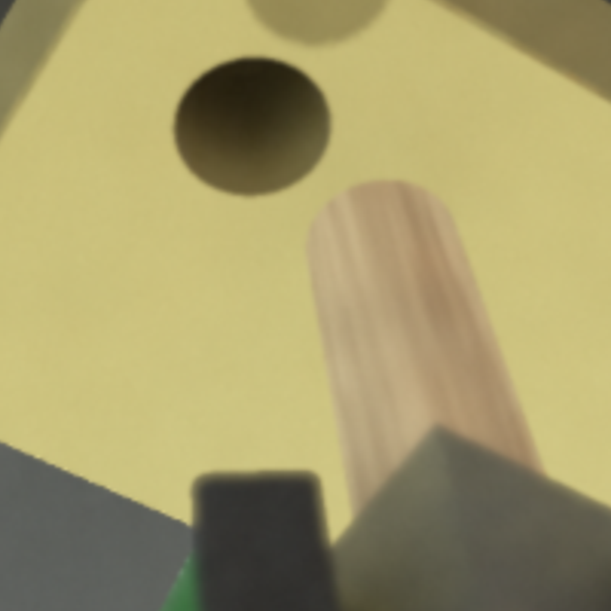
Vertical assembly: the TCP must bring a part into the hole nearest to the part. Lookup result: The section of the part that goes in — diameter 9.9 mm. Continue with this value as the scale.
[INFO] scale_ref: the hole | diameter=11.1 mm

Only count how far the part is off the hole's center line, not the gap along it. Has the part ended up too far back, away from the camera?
Yes
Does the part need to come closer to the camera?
Yes.
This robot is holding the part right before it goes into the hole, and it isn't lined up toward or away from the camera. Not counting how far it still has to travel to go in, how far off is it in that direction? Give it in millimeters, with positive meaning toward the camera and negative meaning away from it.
-6.0 mm
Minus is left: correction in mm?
-6.9 mm
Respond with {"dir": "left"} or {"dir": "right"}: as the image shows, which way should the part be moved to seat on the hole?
{"dir": "left"}
